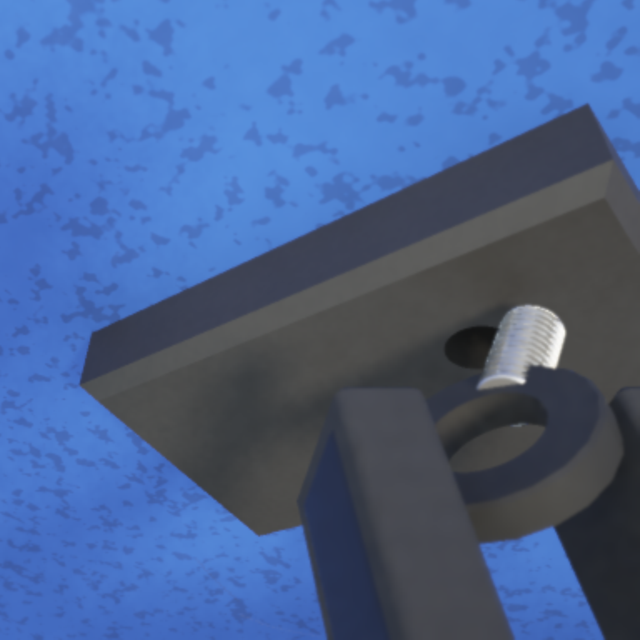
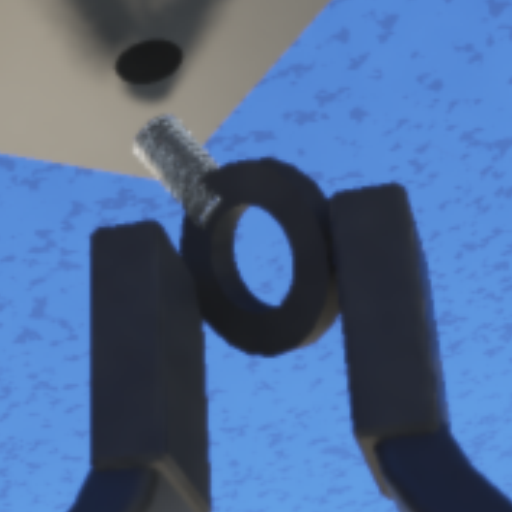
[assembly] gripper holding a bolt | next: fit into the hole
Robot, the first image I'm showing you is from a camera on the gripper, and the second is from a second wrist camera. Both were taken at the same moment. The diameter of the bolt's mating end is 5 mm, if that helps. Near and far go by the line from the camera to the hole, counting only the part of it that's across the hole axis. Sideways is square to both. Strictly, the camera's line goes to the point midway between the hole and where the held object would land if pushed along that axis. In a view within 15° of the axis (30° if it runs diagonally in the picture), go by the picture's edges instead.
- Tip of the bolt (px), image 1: (533, 328)
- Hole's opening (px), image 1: (478, 348)
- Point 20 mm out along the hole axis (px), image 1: (519, 549)
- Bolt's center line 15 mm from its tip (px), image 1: (494, 443)
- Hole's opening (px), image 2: (149, 62)
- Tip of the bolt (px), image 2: (154, 134)
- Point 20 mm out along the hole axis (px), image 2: (201, 260)
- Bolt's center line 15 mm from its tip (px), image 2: (259, 252)
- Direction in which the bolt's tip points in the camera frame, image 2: [-0.57, -0.62, 0.54]
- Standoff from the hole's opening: 2.8 mm
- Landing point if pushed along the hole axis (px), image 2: (147, 109)
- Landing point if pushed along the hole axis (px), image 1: (526, 304)

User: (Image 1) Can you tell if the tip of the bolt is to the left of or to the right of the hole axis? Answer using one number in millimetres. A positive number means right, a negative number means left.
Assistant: +4.7

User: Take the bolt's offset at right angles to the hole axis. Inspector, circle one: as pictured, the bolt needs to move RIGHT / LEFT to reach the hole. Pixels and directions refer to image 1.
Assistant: Left

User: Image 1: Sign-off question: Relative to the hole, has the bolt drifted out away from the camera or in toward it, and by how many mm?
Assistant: In toward the camera, 4.8 mm

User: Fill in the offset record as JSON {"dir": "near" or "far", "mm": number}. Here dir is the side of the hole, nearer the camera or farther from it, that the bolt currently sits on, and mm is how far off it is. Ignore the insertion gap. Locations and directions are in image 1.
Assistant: {"dir": "near", "mm": 4.8}

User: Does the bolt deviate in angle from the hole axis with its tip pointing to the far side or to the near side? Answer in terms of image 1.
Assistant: Far side

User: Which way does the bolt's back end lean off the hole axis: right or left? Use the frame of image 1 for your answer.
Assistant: Left

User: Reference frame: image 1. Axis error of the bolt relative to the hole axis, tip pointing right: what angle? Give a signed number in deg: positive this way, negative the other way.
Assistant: +17.7
